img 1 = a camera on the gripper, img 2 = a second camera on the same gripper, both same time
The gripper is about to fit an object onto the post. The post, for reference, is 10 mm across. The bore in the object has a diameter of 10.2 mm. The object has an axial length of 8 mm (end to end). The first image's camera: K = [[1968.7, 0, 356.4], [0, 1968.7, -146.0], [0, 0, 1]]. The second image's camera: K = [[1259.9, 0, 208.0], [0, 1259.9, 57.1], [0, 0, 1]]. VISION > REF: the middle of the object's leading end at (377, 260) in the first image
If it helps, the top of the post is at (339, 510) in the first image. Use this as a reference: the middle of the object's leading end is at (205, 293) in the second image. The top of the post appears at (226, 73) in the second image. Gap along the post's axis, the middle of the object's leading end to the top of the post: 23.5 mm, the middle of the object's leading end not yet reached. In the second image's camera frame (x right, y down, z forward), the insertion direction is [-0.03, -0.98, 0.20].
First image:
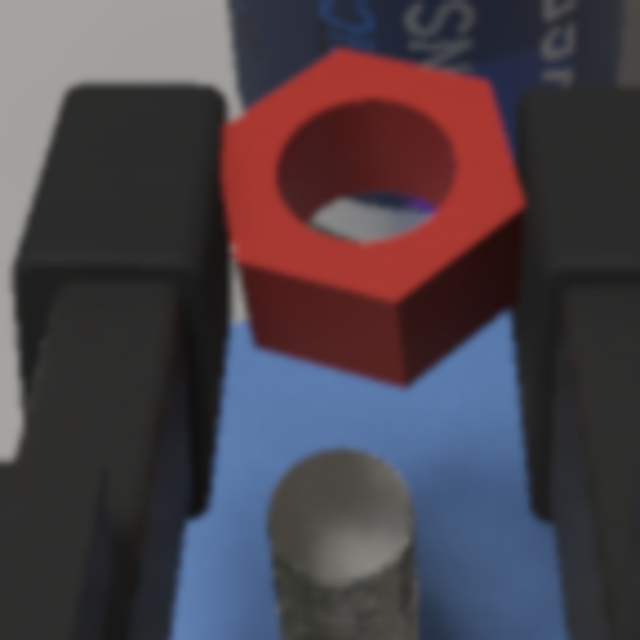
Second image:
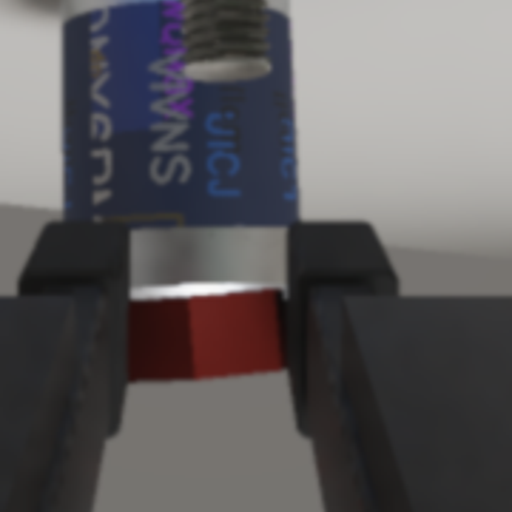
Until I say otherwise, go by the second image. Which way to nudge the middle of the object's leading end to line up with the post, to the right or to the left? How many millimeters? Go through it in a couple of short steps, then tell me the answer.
Leading end at (205, 293), post at (226, 73)
Gap along the axis ≈ 23.5 mm
Pushed straight on, it lands at (197, 78)
Its miss has a component of 29.1 px to the left
Scale that way ≈ 9.09 px/mm
Offset = 29.1 / 9.09 = 3.2 mm
Answer: Right, 3.2 mm

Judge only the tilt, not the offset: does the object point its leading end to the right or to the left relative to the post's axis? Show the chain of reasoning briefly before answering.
Leading end at (205, 293)
10 mm back along its center line: (212, 389)
If it were straight, that would be at (208, 389)
The difference has a component of 4.7 px to the right
At about 9.46 px/mm, that's 4.7 / 9.46 = 0.5 mm
Its back end leans asin(0.5 / 10) = 3° that way, so its leading end points to the left
Answer: Left

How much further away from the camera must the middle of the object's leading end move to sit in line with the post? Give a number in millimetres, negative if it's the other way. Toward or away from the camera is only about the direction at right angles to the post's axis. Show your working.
The second image: leading end at (205, 293), post at (226, 73)
The first image: leading end at (377, 260), post at (339, 510)
Let g be the gap along the axis, d the offset away from the second image's camera, and s the offset to the right in the second image
s ≈ -3.2 mm
In the second image it looks 23.5 mm out along the axis: 0.98 g + 0.18 d = 23.5
In the first image it looks 13.7 mm out along the axis: 0.5 g + 0.86 d + 0.07 s = 13.7
Solving: g = 23.5 mm, d = 2.5 mm
Answer: -2.5

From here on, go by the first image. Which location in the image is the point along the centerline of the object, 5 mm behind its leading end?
(370, 206)

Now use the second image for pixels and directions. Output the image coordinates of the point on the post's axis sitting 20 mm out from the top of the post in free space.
(233, 259)

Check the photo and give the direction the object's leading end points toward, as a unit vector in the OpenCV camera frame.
[-0.08, -0.98, 0.20]

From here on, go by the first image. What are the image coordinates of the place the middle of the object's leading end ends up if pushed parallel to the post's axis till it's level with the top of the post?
(387, 474)
